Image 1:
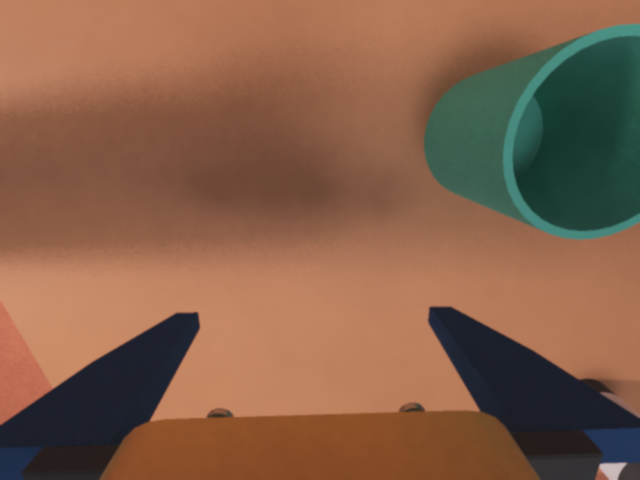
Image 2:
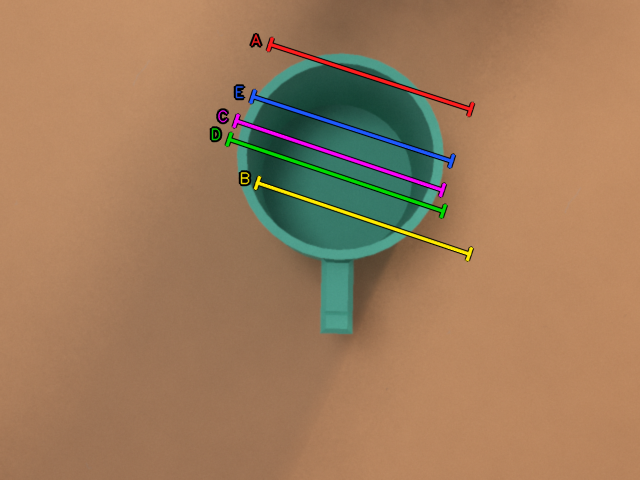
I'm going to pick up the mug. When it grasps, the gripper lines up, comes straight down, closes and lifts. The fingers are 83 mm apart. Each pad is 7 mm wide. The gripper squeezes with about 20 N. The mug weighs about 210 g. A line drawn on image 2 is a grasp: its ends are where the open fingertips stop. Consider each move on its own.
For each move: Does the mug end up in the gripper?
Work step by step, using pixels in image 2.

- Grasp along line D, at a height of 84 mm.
Open fingertips: (229, 139) and (443, 211)
Way in: clear.
The fingers overlap it by 6 mm from their tips.
Width at the pads: 73 mm
Once gripped, the pads press on it head-on.
Weight: about 210 g
Center of mass: (337, 186), 13 mm horizontally from the middle of where it's gripped
The pads can hold that.
Answer: Yes.

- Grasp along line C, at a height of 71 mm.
Open fingertips: (236, 120) and (442, 190)
Way in: clear.
The fingers overlap it by 19 mm from their tips.
Width at the pads: 73 mm
Once gripped, the pads press on it head-on.
Weight: about 210 g
Center of mass: (337, 186), 9 mm horizontally from the middle of where it's gripped
The pads can hold that.
Answer: Yes.

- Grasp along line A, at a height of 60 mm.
Open fingertips: (270, 44) and (470, 109)
Way in: clear.
The fingers overlap it by 30 mm from their tips.
They meet a corner or a slope.
That's too steep for friction to hold.
Answer: No.

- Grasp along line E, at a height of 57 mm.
Open fingertips: (252, 96) and (451, 161)
Way in: clear.
The fingers overlap it by 34 mm from their tips.
Width at the pads: 69 mm
Once gripped, the pads press on it about 20° from head-on.
Weight: about 210 g
Center of mass: (337, 186), 22 mm horizontally from the middle of where it's gripped
The pads can hold that.
Answer: Yes.
